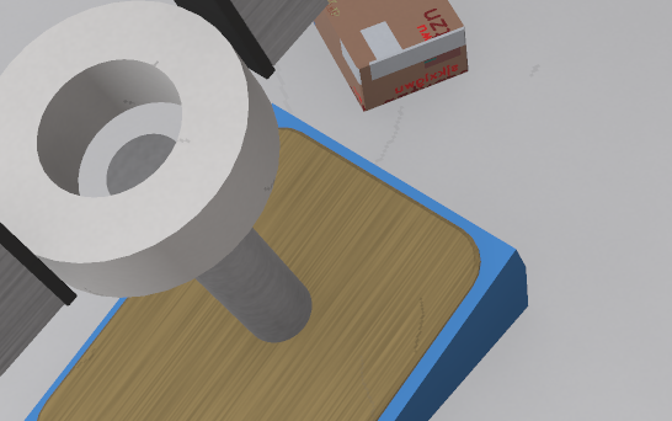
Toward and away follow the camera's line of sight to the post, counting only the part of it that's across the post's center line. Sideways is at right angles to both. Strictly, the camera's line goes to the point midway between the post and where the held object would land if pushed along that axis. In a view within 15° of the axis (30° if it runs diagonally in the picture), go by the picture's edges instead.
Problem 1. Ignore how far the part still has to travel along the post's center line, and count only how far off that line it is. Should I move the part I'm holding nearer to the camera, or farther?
I should move it farther.
